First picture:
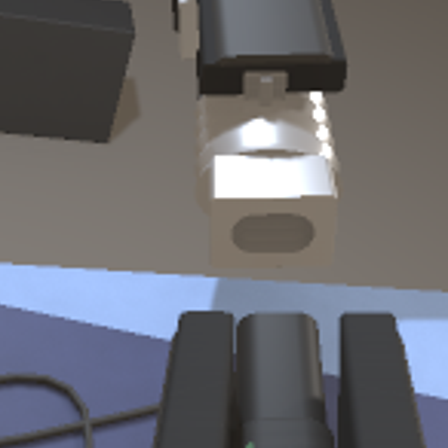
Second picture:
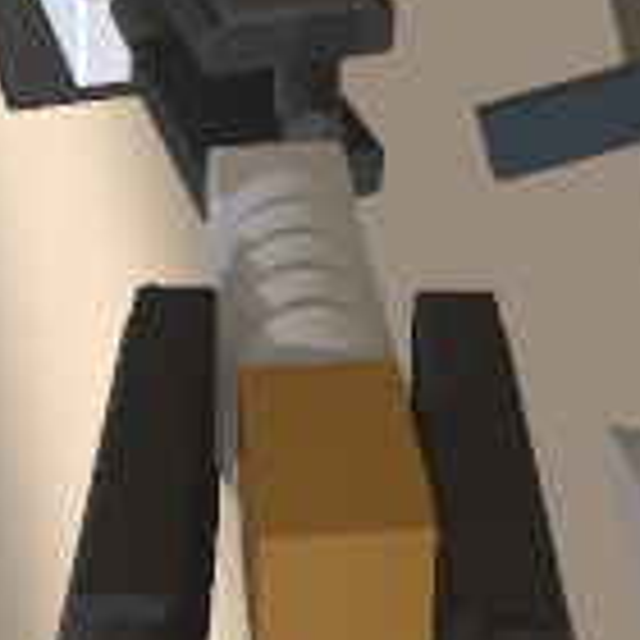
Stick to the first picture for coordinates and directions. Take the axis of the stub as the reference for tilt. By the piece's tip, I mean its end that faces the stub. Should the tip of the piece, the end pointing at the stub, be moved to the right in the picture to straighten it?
No
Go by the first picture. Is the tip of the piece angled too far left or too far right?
Too far right
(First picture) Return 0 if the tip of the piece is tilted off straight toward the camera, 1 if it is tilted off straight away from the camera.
0
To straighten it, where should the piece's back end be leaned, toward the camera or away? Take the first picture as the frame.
It should be leaned toward the camera.
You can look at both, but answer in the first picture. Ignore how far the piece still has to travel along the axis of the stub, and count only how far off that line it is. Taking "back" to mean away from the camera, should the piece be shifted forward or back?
back
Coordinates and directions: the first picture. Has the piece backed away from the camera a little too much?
No
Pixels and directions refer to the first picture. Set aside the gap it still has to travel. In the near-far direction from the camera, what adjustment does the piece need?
Move it farther from the camera.
